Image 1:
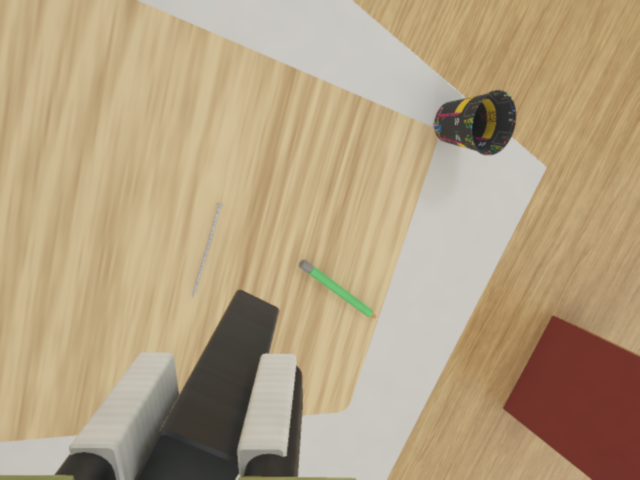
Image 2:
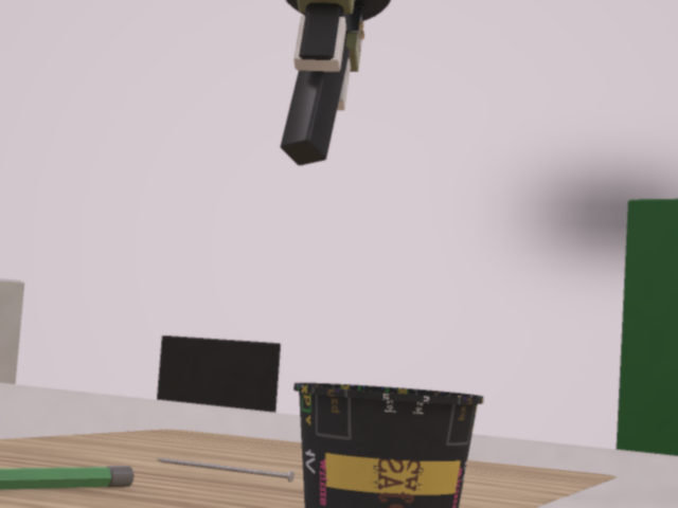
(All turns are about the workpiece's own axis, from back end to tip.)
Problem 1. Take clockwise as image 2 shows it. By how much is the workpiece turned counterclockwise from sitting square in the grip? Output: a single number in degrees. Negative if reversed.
+28
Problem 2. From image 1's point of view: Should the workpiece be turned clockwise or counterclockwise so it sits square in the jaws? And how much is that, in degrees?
counterclockwise, 28°
